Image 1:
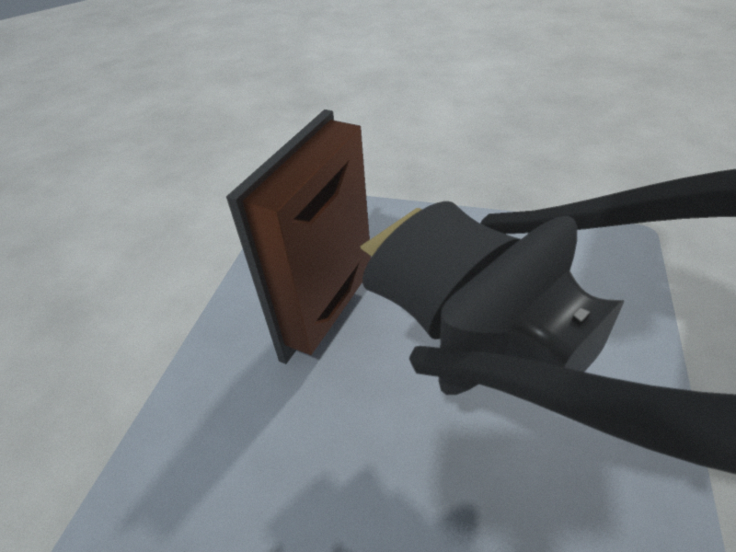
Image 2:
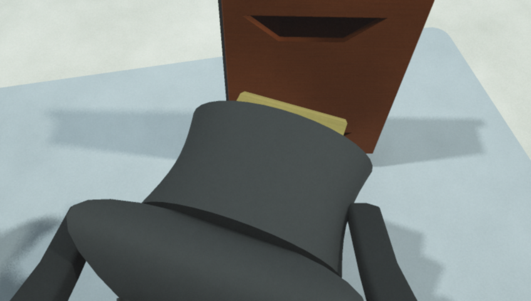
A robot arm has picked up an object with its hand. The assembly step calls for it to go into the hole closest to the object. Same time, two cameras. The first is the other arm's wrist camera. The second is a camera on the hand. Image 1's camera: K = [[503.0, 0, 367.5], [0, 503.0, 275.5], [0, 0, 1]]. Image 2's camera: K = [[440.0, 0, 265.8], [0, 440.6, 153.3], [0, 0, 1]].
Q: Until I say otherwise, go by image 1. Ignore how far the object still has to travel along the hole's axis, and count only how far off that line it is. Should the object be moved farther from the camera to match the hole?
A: Yes
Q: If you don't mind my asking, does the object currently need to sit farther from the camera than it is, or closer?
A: farther
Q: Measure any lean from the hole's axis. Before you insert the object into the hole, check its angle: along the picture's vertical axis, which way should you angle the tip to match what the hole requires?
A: Down
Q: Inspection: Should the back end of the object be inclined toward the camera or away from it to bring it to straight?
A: The back end should be inclined 15.0° away from the camera.
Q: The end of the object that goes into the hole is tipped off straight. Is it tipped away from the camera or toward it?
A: away
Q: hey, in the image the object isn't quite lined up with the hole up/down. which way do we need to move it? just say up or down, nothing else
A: up
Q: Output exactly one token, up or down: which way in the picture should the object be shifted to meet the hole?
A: up
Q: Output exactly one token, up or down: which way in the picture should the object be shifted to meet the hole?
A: up
